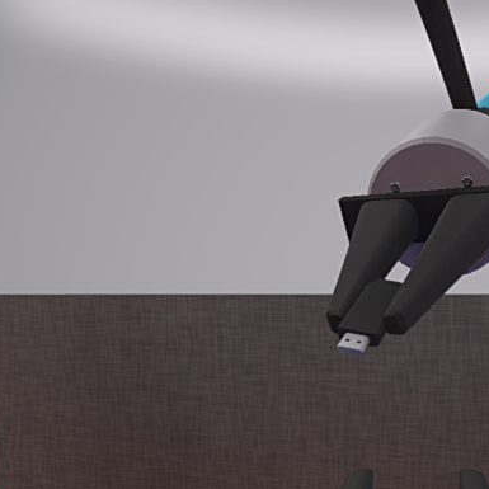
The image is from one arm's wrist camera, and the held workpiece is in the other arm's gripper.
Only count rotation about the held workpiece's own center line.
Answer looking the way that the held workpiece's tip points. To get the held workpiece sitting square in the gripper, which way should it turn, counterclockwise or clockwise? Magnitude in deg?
Clockwise, 12°

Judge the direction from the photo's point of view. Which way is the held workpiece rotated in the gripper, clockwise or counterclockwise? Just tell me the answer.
Clockwise

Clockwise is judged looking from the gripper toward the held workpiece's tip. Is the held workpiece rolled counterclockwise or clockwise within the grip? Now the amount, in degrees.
Counterclockwise, 12°
